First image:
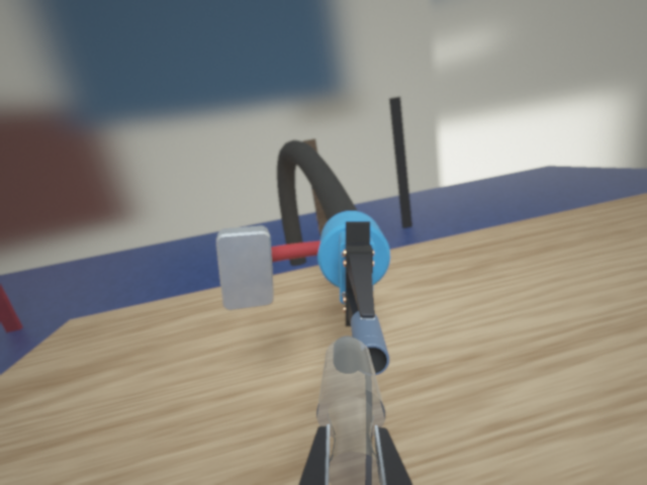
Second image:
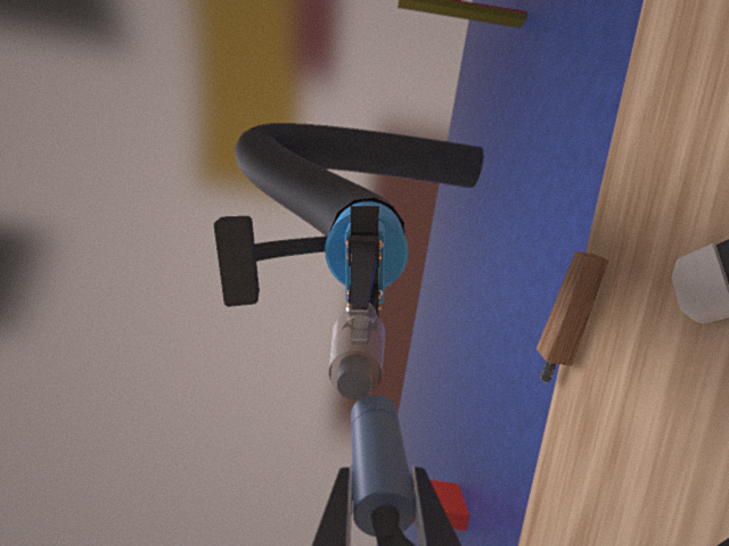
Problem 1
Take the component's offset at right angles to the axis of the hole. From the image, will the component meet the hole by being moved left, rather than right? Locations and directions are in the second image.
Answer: No

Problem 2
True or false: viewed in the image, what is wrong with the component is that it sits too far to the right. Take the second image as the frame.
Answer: False

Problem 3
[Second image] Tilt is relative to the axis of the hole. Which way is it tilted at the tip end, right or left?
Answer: left

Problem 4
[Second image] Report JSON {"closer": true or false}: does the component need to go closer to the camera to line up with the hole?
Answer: {"closer": false}

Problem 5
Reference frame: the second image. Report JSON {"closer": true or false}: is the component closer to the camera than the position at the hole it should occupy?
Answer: {"closer": true}
